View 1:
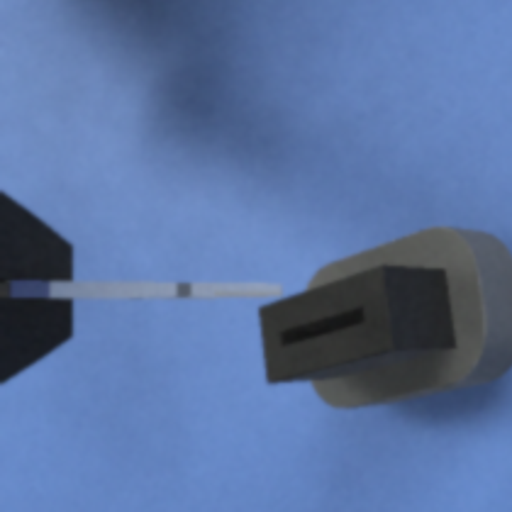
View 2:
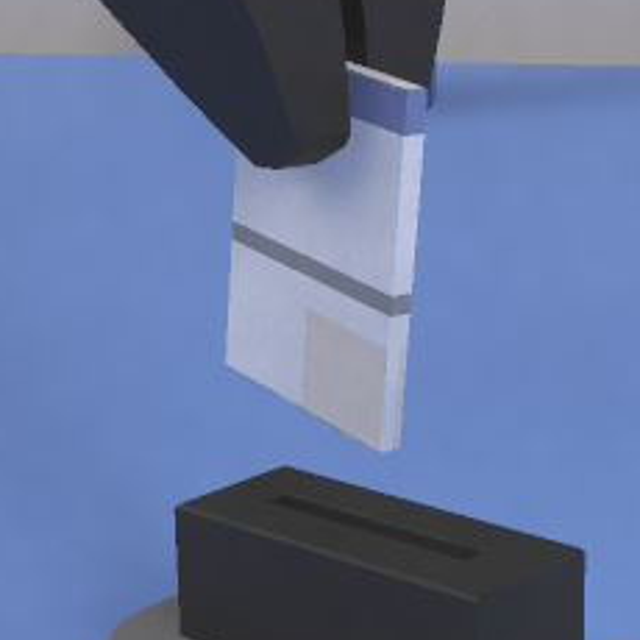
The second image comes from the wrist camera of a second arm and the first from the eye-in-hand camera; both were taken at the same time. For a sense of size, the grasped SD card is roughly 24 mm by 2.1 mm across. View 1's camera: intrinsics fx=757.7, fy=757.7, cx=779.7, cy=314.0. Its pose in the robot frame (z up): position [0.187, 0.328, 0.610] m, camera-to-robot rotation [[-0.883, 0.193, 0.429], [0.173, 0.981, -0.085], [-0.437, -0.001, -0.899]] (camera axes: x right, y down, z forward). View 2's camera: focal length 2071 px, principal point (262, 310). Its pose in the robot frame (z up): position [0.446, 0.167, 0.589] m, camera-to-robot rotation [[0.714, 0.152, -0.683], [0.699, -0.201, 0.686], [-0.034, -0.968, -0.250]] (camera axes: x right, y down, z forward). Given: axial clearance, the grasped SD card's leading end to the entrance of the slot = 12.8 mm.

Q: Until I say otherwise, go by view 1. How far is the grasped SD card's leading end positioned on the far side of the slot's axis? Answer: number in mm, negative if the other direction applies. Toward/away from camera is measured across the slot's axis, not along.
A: -0.6
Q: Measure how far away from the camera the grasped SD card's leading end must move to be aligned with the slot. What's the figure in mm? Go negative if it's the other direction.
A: +0.6
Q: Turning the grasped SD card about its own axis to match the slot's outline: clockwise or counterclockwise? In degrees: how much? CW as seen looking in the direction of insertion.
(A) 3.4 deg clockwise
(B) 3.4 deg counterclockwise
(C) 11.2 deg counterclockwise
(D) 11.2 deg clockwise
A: C
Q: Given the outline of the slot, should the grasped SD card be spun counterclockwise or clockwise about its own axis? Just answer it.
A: counterclockwise
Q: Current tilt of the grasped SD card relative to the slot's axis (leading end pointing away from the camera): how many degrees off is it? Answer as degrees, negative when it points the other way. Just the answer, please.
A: -6.6
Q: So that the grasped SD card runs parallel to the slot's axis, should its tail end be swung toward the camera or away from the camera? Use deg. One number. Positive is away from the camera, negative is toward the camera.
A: -6.6
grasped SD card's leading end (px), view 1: (248, 291)
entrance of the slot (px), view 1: (320, 327)
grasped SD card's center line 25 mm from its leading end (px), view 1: (52, 290)
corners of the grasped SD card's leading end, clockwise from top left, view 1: (217, 286), (283, 283), (283, 296), (218, 298)
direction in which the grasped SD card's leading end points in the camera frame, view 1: [0.54, -0.02, 0.84]
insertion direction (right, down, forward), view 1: [0.44, 0.00, 0.90]
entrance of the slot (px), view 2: (371, 524)
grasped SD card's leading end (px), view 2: (308, 405)
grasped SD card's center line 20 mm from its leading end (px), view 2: (321, 193)
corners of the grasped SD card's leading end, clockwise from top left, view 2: (225, 365), (244, 362), (399, 450), (379, 454)
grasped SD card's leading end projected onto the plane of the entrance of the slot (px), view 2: (312, 538)
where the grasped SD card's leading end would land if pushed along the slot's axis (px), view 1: (322, 293)
